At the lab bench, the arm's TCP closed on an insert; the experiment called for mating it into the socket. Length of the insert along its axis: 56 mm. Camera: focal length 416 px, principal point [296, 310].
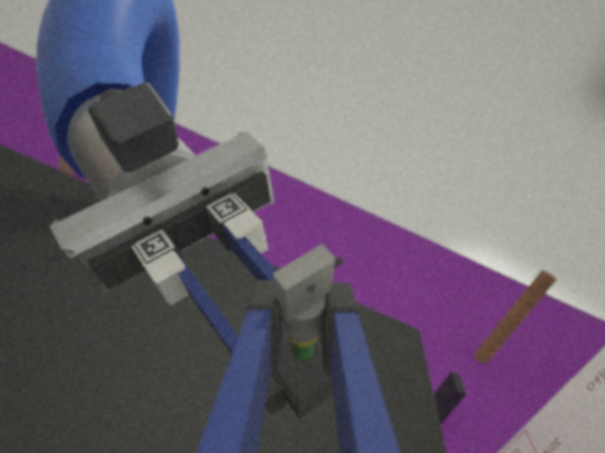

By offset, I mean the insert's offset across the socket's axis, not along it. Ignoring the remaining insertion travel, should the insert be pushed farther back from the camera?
Yes.
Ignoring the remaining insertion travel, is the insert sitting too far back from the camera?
No.
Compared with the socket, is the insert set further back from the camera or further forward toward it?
Further forward
